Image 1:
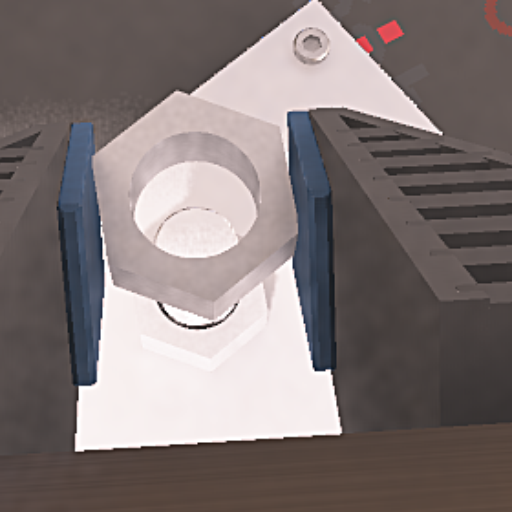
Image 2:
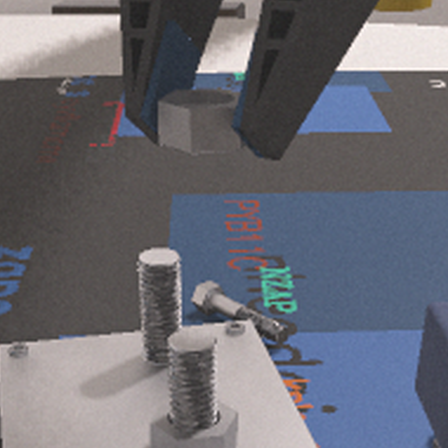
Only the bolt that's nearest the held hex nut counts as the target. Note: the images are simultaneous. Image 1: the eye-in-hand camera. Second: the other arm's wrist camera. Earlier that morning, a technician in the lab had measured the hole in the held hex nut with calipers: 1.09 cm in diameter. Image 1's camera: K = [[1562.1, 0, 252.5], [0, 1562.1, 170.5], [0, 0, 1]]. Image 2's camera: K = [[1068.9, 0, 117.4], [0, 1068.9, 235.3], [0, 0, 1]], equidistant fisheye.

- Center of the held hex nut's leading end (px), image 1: (195, 220)
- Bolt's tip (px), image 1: (195, 246)
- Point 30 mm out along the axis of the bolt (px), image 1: (191, 160)
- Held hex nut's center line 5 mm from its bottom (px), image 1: (195, 205)
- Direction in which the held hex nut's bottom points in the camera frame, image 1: [-0.03, 0.29, 0.96]
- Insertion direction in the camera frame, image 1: [-0.02, 0.32, 0.95]
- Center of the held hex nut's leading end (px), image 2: (206, 141)
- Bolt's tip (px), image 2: (192, 338)
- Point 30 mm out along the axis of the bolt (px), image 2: (189, 196)
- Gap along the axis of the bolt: 38.2 mm
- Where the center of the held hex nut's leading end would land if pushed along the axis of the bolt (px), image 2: (209, 321)
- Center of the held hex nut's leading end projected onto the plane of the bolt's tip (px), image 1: (200, 319)
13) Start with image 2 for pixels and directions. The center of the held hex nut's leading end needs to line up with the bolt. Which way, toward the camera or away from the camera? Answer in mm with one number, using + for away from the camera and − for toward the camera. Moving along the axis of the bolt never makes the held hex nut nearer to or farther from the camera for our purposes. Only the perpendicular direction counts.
-7.6
